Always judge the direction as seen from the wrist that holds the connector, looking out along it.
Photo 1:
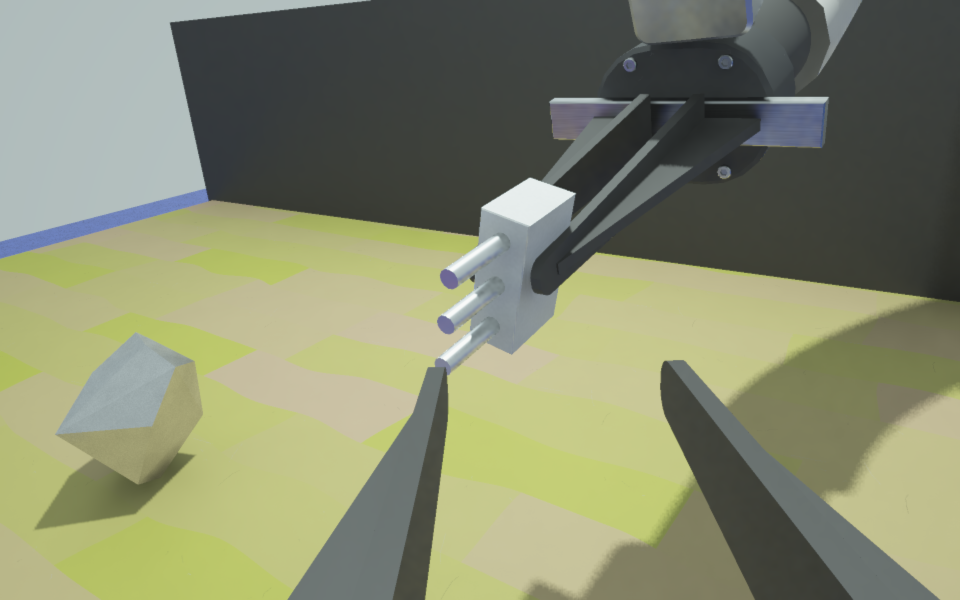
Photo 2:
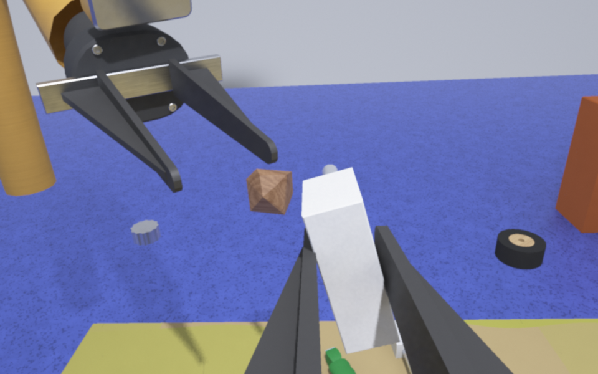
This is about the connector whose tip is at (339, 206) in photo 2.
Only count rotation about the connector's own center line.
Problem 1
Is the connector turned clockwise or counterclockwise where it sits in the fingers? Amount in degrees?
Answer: 14° counterclockwise

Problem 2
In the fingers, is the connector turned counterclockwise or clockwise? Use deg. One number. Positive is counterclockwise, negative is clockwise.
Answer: 14
